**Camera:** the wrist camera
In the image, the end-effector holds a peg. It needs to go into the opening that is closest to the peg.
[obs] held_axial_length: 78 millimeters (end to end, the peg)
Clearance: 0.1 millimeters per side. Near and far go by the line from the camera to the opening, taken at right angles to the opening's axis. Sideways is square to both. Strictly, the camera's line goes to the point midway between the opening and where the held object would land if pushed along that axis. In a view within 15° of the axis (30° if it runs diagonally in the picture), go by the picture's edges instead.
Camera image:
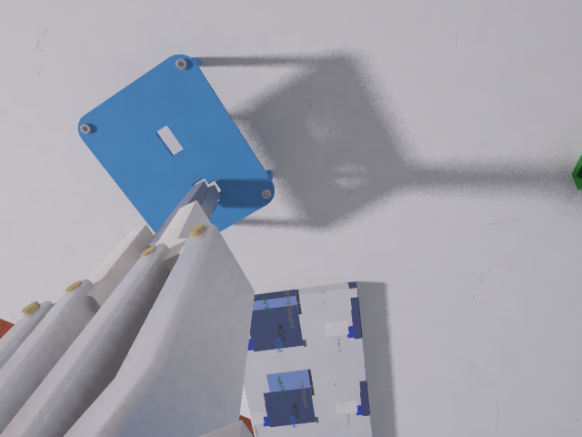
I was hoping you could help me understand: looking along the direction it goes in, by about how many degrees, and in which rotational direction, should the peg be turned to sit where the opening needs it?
7° counterclockwise
